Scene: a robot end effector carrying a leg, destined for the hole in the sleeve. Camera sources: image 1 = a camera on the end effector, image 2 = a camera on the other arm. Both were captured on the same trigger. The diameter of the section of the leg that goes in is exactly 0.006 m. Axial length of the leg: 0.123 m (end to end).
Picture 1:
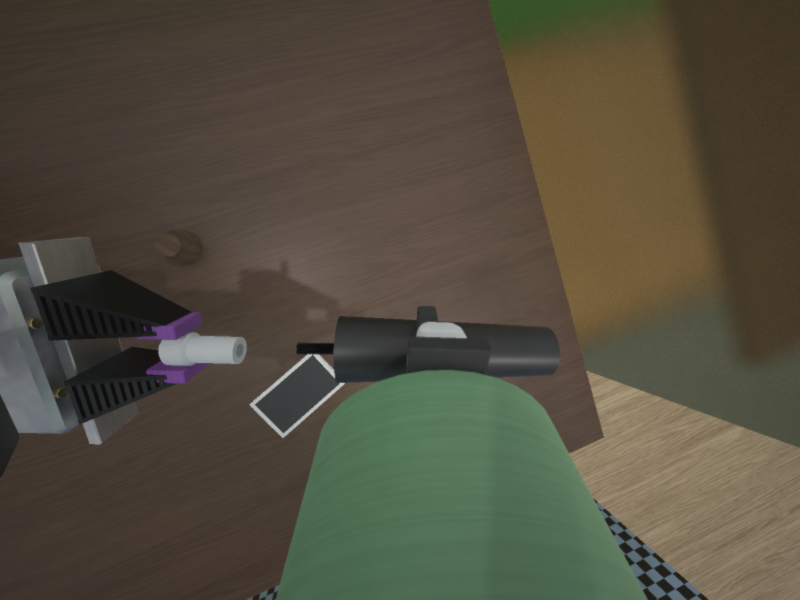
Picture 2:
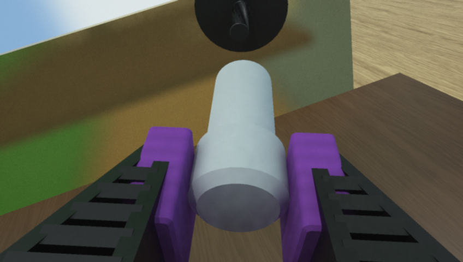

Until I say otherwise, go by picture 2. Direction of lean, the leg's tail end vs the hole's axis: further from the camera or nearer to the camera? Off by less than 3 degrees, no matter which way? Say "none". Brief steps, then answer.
Leading end at (239, 32)
20 mm back along its center line: (240, 9)
If it were straight, that would be at (241, 7)
The difference has a component of 2.0 px further from the camera
At about 2.92 px/mm, that's 2.0 / 2.92 = 0.7 mm
Its tail end leans asin(0.7 / 20) = 2° that way, so its leading end points nearer to the camera
So: none
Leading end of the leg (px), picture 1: (297, 348)
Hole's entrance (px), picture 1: (239, 350)
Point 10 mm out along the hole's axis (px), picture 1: (260, 351)
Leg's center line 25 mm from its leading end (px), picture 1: (349, 349)
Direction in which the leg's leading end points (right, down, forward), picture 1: [-1.00, -0.02, -0.05]
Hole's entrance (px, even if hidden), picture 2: (243, 84)
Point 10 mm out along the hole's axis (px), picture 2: (244, 62)
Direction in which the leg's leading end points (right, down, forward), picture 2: [-0.04, 0.64, -0.76]
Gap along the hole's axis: 27.8 mm
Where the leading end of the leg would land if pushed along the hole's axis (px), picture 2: (235, 85)
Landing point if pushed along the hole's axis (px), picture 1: (239, 346)
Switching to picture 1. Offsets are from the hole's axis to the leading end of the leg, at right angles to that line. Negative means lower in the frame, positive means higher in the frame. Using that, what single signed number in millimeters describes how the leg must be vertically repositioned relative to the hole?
-1.7 mm
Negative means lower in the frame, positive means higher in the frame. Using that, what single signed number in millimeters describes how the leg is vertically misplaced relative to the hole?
+1.7 mm
